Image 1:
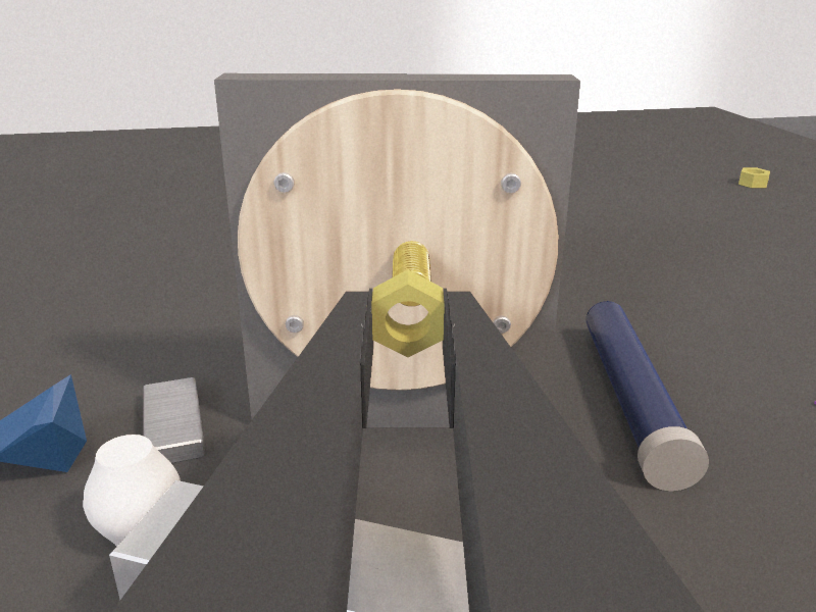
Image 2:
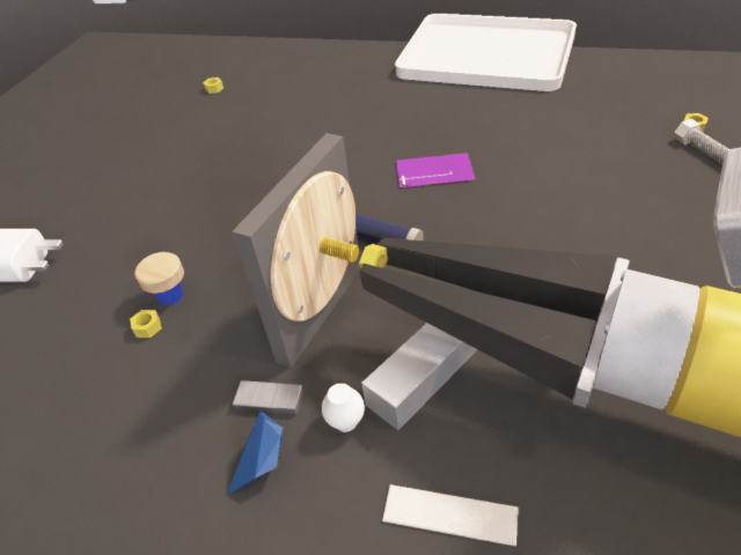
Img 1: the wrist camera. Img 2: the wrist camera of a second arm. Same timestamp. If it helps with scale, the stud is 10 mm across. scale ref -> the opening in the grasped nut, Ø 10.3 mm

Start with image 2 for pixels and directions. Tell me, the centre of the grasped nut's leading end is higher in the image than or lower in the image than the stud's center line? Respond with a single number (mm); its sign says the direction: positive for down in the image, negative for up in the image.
1.0

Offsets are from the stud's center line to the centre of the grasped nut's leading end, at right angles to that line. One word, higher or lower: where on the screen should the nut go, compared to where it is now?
higher

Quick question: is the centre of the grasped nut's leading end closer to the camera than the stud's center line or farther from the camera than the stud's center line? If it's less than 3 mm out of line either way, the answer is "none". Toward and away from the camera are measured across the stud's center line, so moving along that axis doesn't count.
none

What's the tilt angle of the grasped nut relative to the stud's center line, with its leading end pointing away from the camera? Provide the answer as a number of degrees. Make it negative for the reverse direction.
0.0
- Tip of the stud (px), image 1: (411, 289)
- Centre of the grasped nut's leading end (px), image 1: (408, 305)
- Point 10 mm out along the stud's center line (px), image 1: (411, 307)
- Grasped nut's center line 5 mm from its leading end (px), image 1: (408, 314)
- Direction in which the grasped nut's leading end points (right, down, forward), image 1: [0.00, -0.44, 0.90]
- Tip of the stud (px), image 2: (355, 254)
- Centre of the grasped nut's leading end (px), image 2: (366, 259)
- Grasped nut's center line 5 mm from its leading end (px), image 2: (374, 261)
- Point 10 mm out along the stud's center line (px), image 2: (371, 258)
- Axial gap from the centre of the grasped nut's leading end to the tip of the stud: 7.7 mm
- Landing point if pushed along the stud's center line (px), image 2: (354, 255)
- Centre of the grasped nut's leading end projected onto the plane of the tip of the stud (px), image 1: (408, 291)
